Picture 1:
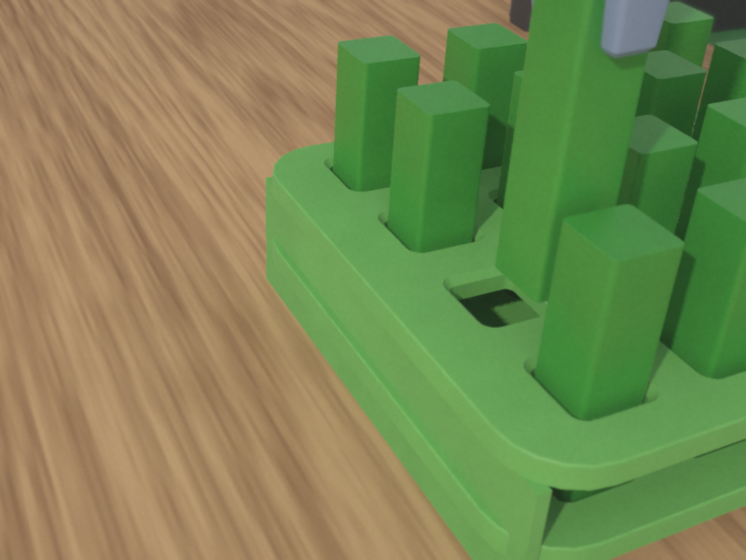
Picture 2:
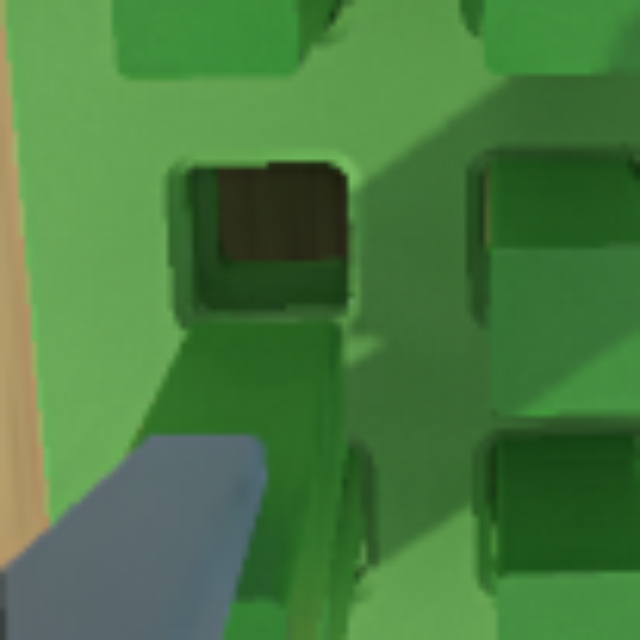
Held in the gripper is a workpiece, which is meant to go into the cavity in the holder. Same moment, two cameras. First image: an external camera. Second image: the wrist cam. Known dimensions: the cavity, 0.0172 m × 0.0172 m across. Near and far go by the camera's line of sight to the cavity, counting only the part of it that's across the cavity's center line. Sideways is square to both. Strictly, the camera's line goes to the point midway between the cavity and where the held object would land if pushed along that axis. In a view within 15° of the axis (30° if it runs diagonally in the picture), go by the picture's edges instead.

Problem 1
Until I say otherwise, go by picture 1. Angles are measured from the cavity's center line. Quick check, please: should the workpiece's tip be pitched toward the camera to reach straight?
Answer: No
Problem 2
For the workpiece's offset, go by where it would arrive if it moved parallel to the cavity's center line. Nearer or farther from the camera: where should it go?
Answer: farther
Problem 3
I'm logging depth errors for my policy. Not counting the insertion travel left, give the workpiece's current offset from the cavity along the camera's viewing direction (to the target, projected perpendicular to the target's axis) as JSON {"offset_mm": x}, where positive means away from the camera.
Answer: {"offset_mm": -9}
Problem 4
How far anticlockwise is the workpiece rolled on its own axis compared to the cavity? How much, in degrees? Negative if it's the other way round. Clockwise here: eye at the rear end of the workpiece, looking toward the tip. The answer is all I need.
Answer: -1
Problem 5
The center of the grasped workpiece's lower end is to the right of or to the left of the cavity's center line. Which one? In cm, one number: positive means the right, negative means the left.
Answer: 0.8
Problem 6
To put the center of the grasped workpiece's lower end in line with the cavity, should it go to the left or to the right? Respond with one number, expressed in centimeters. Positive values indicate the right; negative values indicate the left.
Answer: -0.8
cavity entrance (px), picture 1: (501, 294)
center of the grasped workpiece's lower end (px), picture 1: (546, 277)
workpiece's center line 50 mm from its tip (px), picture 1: (589, 30)
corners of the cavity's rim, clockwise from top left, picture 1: (447, 281), (513, 266), (557, 306), (489, 324)
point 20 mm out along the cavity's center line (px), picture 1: (514, 212)
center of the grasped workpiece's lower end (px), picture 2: (267, 396)
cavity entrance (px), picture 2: (267, 246)
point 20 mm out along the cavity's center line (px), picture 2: (243, 299)
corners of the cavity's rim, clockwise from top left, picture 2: (179, 168), (345, 165), (352, 322), (189, 326)
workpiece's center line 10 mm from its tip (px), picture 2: (257, 427)
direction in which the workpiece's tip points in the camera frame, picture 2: [-0.08, -0.23, 0.97]
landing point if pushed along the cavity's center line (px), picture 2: (279, 360)
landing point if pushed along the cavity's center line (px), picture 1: (537, 325)
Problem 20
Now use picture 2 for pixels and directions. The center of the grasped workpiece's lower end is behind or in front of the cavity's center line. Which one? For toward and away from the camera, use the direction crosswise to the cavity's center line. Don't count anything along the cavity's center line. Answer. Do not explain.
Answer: behind
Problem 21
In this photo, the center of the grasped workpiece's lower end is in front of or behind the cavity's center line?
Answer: behind
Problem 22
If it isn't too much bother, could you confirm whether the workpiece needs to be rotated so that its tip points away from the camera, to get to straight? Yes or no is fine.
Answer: No
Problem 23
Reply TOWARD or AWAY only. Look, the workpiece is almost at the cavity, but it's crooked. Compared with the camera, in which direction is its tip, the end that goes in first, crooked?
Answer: AWAY
